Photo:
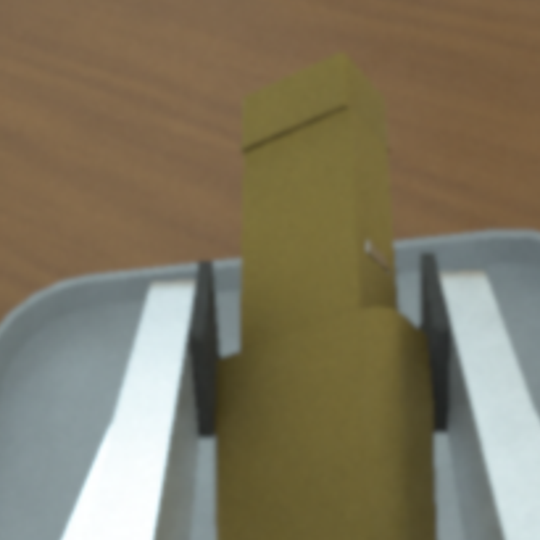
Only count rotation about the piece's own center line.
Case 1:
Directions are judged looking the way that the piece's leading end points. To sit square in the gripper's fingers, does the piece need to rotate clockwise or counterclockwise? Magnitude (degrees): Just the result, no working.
31° clockwise
